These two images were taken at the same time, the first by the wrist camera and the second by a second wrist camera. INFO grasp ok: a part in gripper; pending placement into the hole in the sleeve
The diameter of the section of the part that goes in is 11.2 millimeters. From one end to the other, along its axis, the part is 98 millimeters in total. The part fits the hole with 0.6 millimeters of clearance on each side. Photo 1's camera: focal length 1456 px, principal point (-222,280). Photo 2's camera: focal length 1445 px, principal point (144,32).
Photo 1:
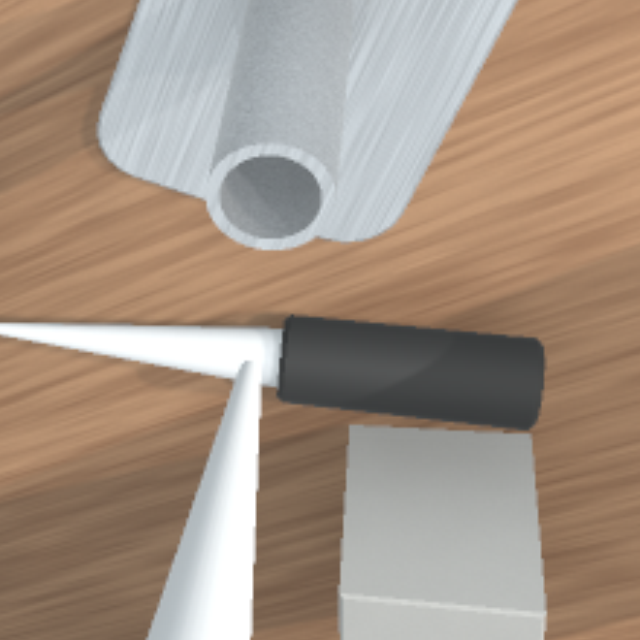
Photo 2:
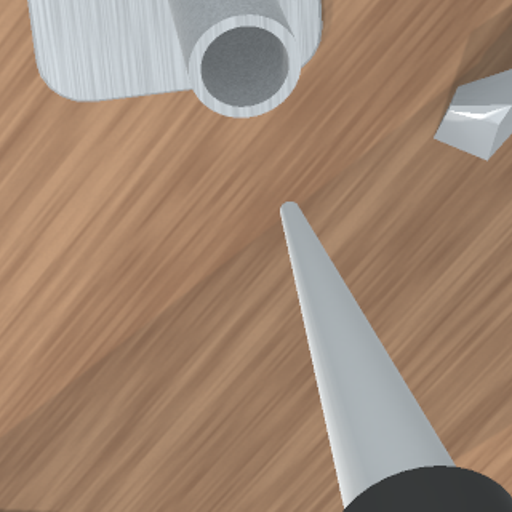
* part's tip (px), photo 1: (250,368)
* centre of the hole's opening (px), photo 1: (269,198)
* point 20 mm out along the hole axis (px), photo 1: (256,286)
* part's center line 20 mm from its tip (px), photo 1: (226,495)
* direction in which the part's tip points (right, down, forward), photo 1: [0.35, -0.58, 0.74]
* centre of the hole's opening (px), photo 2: (245,67)
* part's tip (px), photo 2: (289,209)
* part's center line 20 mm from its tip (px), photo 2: (327,304)
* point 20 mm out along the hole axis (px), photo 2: (269,134)
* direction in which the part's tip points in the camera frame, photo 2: [-0.10, -0.38, 0.92]
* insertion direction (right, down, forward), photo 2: [-0.09, -0.40, 0.91]
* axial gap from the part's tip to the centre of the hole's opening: 37 mm
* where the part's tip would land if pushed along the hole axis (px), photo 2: (241,74)
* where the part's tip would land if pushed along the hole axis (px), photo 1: (277,192)

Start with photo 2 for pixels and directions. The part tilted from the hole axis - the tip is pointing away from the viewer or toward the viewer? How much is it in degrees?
1° away

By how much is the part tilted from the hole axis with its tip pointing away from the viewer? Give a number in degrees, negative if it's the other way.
+1

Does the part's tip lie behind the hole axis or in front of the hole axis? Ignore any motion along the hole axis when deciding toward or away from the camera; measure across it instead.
behind

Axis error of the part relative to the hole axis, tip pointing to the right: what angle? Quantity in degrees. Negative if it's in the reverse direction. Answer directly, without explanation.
-1

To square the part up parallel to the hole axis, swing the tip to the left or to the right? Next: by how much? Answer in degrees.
1° right

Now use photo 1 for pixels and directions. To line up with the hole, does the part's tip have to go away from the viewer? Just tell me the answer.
yes

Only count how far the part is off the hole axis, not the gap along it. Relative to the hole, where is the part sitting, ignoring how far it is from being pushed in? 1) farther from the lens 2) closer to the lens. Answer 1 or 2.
2
